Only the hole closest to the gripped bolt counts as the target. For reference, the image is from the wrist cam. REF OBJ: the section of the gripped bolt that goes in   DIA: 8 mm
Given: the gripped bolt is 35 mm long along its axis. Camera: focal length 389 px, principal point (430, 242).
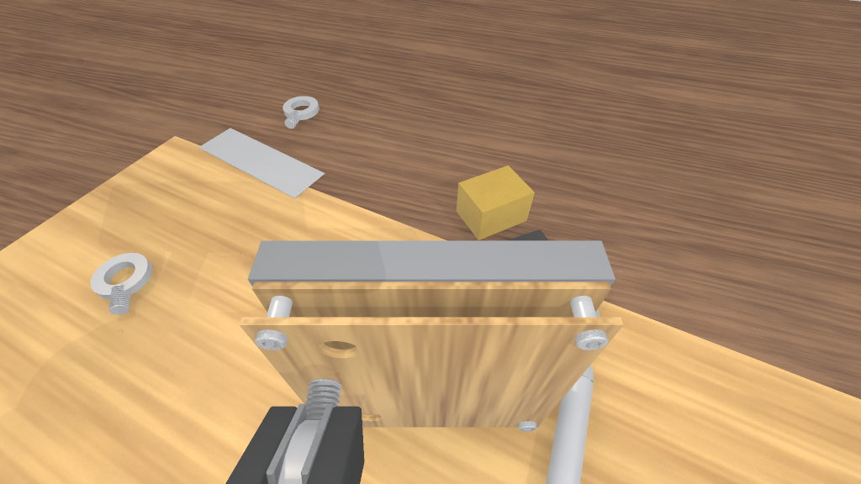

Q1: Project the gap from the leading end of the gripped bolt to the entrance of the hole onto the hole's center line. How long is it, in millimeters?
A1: 6.4 mm
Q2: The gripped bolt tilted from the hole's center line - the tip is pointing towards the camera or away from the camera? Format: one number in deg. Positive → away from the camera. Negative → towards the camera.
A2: 0
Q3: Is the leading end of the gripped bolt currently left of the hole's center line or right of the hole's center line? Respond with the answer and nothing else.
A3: Left
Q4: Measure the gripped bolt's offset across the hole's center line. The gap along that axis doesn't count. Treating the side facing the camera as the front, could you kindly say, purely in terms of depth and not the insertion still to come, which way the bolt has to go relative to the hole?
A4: Toward the front
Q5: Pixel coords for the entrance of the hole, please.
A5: (339, 349)
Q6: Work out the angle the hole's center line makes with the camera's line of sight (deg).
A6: 67 degrees
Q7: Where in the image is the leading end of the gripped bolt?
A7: (325, 383)
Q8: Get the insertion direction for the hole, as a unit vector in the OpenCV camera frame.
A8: [0.00, -0.78, 0.63]
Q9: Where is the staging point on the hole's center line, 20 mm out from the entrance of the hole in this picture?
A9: (325, 439)
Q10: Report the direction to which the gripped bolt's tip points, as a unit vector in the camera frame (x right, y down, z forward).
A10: [0.00, -0.78, 0.63]
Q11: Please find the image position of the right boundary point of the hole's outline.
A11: (356, 351)
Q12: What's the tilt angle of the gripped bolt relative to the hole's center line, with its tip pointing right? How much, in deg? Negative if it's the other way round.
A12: 0
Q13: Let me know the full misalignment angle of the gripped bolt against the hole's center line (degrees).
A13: 0 degrees
